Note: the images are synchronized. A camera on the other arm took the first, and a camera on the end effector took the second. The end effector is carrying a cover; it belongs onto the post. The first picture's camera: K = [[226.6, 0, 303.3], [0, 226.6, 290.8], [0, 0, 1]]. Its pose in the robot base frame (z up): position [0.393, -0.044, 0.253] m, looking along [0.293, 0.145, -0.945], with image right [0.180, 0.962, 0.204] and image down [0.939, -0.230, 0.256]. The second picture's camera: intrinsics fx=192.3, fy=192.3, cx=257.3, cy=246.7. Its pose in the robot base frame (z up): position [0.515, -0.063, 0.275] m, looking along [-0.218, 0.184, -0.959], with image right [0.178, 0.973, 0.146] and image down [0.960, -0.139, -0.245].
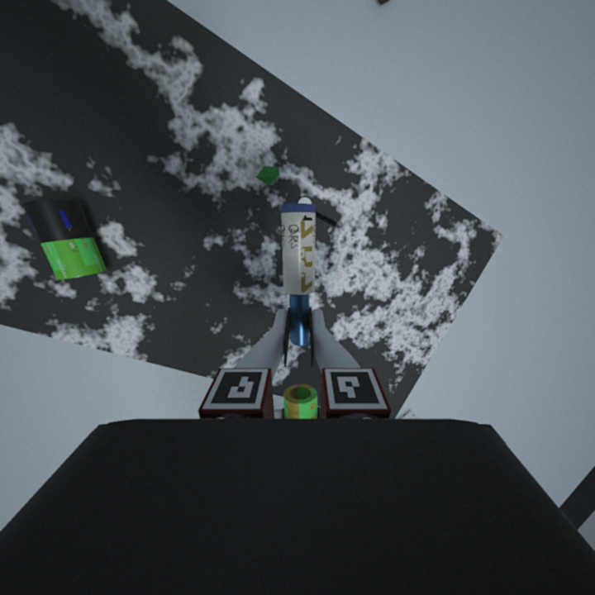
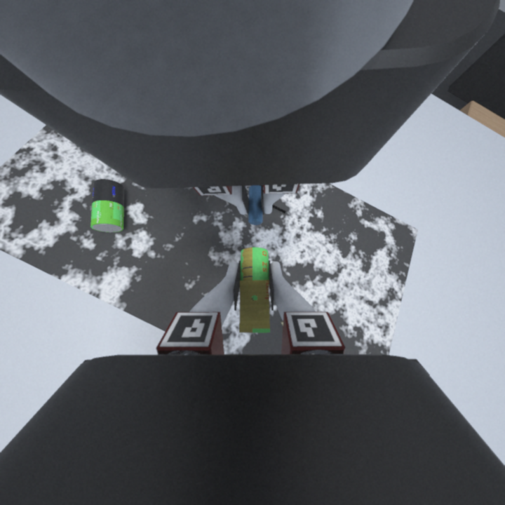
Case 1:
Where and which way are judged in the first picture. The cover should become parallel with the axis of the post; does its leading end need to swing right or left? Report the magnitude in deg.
right, 1°
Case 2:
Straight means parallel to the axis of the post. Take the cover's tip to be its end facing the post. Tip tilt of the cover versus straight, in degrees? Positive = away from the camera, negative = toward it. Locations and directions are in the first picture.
+7°
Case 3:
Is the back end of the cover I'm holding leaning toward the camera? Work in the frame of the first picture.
Yes.
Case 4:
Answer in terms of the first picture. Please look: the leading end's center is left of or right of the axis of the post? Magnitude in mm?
left, 0.2 mm
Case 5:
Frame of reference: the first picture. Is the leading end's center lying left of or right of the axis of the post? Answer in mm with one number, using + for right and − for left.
-0.2
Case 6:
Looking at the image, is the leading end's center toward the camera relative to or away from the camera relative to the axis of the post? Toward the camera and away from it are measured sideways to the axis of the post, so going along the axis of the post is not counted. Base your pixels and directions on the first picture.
toward
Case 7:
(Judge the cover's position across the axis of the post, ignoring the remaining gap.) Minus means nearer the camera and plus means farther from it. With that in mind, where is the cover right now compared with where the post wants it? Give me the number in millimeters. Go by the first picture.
-11.9 mm
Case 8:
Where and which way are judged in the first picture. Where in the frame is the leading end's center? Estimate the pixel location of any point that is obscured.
(300, 393)
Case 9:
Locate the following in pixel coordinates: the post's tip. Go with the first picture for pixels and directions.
(300, 342)
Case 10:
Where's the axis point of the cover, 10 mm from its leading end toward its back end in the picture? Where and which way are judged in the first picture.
(300, 408)
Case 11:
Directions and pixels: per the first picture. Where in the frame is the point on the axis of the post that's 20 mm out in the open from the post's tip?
(300, 371)
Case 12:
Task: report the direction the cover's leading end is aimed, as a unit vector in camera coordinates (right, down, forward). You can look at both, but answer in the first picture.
[-0.02, -0.99, -0.15]
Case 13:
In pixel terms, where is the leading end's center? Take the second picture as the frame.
(254, 251)
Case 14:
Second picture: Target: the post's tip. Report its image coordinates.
(255, 223)
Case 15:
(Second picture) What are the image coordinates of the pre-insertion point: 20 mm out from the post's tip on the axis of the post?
(255, 247)
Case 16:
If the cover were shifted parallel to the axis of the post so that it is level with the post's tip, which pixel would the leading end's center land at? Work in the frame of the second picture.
(254, 217)
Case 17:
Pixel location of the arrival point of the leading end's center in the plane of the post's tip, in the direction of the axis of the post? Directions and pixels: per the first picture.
(299, 352)
